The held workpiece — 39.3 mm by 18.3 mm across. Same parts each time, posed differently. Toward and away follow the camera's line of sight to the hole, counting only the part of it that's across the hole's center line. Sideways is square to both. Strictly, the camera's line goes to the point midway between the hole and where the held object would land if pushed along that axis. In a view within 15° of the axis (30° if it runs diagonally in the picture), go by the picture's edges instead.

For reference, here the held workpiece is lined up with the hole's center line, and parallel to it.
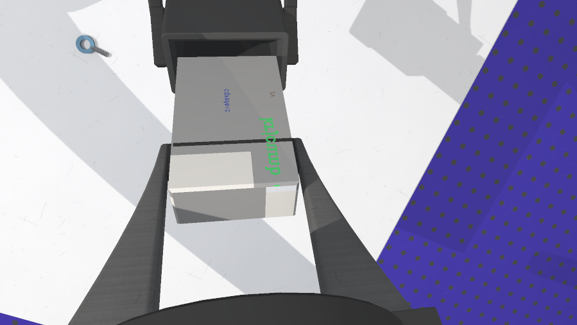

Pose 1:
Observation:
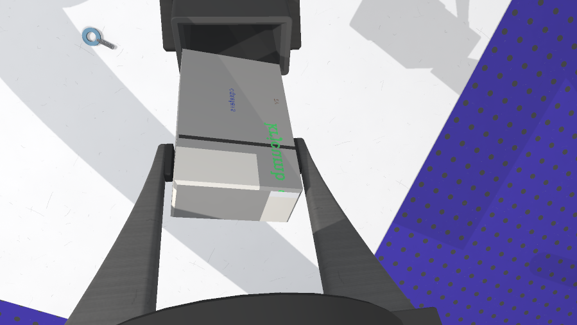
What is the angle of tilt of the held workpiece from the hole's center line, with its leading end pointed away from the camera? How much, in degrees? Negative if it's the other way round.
0.0
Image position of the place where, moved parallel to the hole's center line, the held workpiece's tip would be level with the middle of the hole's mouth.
[227, 49]

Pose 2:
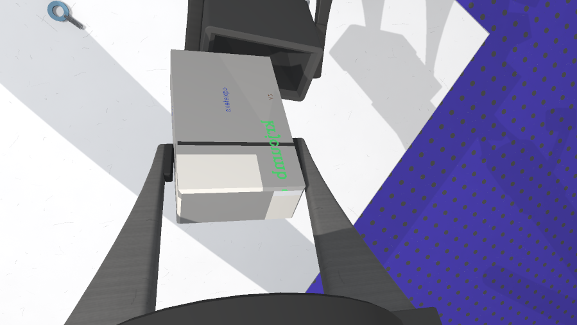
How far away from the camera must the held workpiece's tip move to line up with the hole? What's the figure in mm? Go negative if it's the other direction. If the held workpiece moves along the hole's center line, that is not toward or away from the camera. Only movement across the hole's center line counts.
5.7
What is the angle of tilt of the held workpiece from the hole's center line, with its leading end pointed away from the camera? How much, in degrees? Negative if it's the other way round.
-2.5
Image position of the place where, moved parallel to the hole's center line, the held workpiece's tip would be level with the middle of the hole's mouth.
[218, 60]

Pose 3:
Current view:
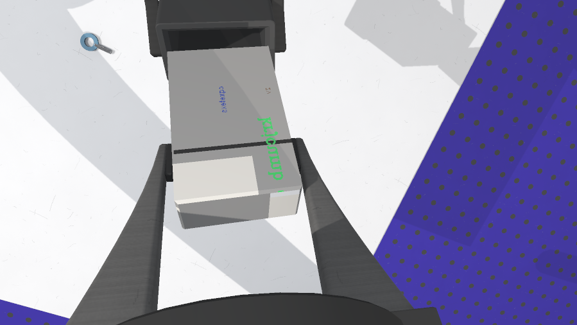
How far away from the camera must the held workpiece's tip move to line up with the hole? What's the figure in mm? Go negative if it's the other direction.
8.1
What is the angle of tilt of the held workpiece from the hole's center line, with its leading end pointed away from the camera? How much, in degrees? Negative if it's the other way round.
-6.4
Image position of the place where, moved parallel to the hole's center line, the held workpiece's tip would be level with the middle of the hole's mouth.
[219, 37]

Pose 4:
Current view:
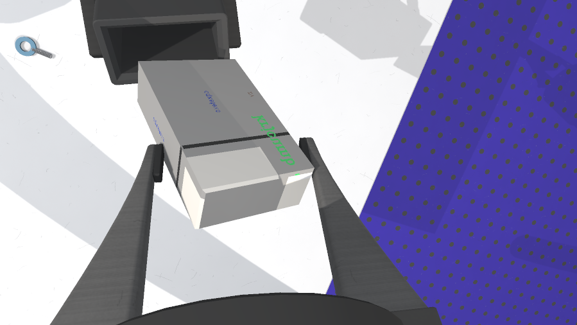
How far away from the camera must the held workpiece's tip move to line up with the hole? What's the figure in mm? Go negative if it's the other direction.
-4.6
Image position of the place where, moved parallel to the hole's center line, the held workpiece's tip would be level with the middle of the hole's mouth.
[184, 59]

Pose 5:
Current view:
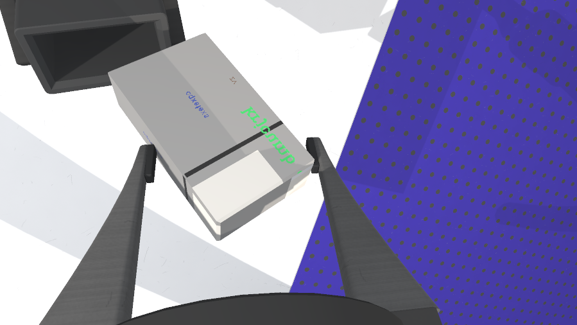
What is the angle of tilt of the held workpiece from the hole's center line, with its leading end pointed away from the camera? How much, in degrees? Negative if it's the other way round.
-7.5
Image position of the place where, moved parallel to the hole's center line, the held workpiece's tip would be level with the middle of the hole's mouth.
[156, 49]

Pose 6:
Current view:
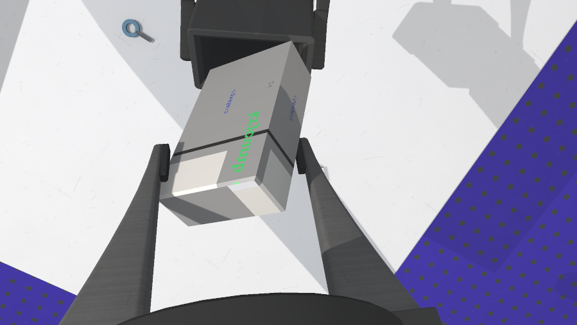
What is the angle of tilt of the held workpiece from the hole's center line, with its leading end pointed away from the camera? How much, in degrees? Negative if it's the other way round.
-2.0
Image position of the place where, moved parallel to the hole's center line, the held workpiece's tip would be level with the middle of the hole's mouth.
[261, 65]

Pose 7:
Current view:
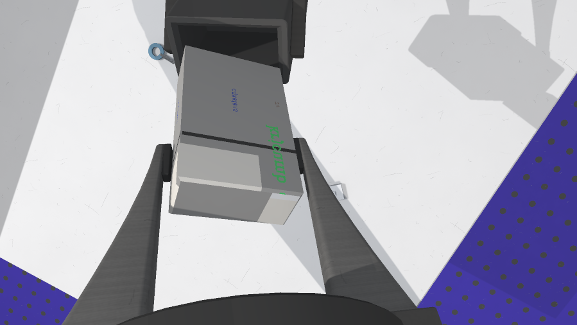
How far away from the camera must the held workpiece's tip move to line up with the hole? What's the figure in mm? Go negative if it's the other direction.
-2.9
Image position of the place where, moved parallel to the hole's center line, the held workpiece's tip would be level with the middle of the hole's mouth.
[233, 60]
